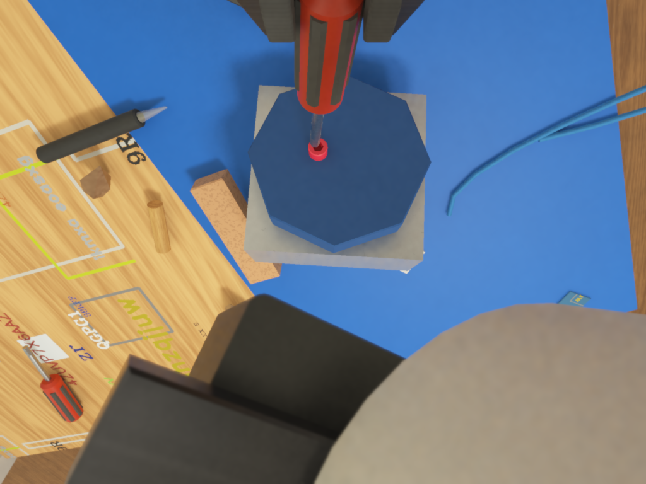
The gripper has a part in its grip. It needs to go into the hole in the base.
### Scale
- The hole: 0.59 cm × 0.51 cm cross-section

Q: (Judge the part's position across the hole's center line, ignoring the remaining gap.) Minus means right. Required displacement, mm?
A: -1.6 mm
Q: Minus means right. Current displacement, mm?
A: 1.6 mm
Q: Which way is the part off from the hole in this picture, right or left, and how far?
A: Left, 1.6 mm
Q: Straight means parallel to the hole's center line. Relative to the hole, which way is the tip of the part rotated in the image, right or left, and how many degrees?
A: Left, 3 degrees
